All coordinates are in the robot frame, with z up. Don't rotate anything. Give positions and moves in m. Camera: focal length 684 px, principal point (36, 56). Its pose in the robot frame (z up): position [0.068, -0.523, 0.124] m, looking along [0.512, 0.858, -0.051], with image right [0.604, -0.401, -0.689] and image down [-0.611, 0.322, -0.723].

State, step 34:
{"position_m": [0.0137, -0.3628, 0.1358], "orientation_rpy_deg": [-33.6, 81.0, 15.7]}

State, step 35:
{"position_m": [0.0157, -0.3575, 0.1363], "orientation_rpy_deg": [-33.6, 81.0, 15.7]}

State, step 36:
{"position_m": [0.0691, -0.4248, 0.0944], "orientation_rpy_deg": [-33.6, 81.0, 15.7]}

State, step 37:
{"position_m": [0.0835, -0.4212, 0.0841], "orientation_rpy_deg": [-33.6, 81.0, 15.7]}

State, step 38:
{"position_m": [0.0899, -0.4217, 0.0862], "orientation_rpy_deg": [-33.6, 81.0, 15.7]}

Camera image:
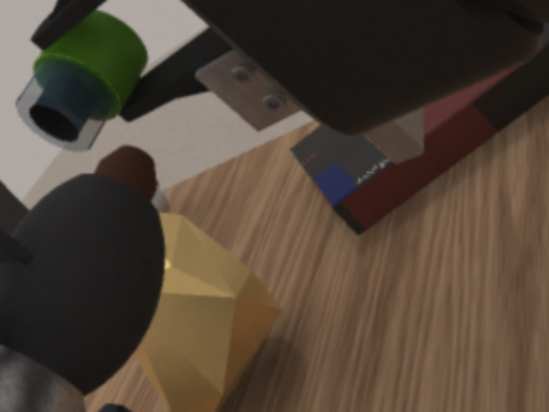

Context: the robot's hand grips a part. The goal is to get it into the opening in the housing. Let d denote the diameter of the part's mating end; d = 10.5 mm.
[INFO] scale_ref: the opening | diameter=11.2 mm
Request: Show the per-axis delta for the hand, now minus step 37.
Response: [0.0064, -0.0005, 0.0021]

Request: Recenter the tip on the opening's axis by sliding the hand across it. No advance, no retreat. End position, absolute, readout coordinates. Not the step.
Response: [0.0886, -0.3949, 0.0950]
